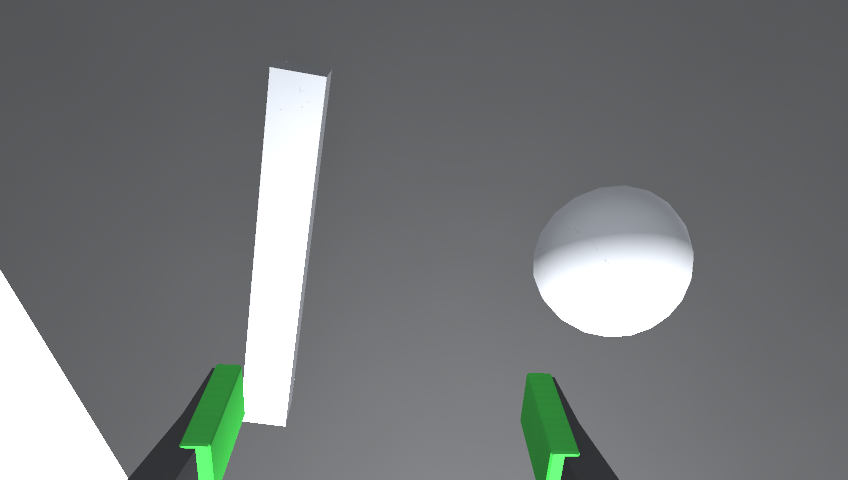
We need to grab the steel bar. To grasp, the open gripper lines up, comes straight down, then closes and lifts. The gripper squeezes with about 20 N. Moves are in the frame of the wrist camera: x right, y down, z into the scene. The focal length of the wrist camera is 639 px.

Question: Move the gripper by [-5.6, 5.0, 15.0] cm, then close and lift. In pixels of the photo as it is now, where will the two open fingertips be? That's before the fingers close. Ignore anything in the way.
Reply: [215, 418] and [366, 422]

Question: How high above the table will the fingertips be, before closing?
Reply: 1.2 cm

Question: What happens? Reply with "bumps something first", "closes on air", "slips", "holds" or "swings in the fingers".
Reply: swings in the fingers

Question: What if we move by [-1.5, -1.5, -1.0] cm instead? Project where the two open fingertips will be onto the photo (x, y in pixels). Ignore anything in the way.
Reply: [171, 341] and [469, 350]

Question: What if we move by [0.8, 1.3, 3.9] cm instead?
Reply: [302, 401] and [529, 407]
